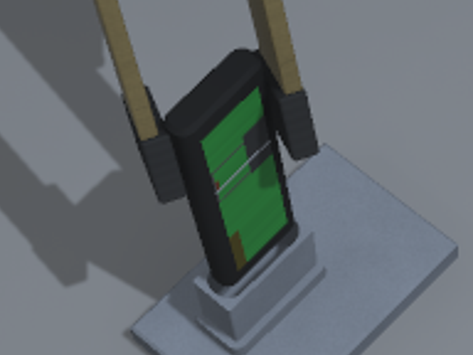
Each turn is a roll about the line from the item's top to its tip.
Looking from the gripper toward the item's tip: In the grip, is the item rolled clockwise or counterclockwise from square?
counterclockwise
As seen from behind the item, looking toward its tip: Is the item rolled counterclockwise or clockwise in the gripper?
counterclockwise
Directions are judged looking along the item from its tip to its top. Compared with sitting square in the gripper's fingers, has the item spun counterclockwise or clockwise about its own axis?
clockwise
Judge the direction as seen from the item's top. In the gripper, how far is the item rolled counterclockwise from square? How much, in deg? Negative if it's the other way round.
30
